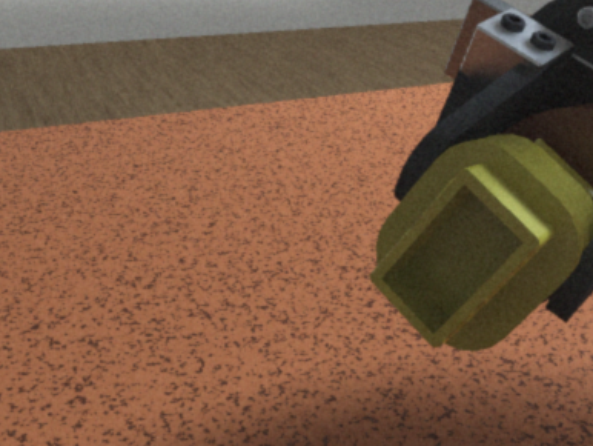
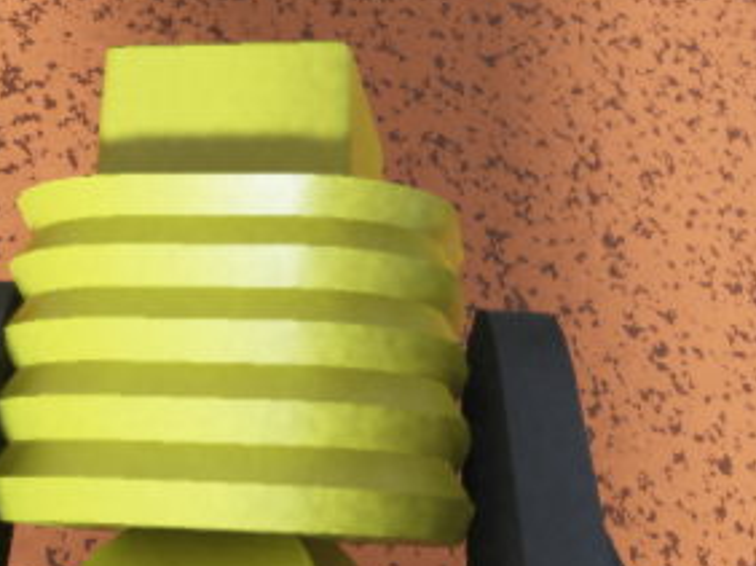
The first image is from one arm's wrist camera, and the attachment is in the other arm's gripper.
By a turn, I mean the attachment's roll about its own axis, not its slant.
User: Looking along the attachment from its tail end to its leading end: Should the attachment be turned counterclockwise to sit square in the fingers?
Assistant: No
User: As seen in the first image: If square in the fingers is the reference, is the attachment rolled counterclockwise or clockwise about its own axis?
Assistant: Clockwise
